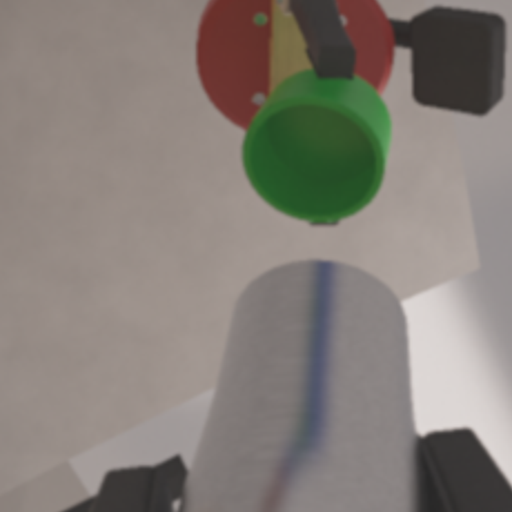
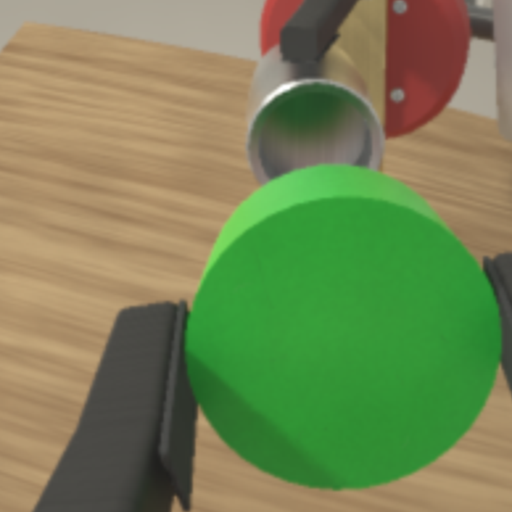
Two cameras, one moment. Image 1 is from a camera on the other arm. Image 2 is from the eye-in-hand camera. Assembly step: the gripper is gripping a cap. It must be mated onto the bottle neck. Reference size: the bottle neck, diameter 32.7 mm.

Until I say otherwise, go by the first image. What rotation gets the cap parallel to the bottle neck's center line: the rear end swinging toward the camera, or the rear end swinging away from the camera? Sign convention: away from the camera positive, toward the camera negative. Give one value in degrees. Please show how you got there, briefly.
Leading end at [312, 162]
20 mm back along its center line: [324, 133]
If it were straight, that would be at [315, 133]
The difference has a component of 0.5 px toward the camera
At about 3.01 px/mm, that's 0.5 / 3.01 = 0.2 mm
Its rear end leans asin(0.2 / 20) = 1° that way, so its leading end points away from the camera
Final answer: 1

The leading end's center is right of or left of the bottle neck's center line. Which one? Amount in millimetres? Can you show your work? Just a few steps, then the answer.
Leading end at [312, 162], bottle neck at [319, 329]
Gap along the axis ≈ 68.9 mm
Pushed straight on, it lands at [292, 329]
Its miss has a component of 27.0 px left
Scale that way ≈ 5.42 px/mm
Offset = 27.0 / 5.42 = 5.0 mm
Final answer: Left, 5.0 mm
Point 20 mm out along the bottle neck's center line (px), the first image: [324, 266]
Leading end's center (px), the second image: [334, 291]
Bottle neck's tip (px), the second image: [315, 147]
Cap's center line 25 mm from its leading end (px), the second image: [345, 354]
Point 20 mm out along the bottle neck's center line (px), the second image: [319, 171]
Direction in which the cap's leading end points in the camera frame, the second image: [0.00, -0.34, 0.94]
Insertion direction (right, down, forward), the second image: [-0.02, -0.46, 0.89]
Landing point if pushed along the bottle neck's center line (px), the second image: [316, 168]
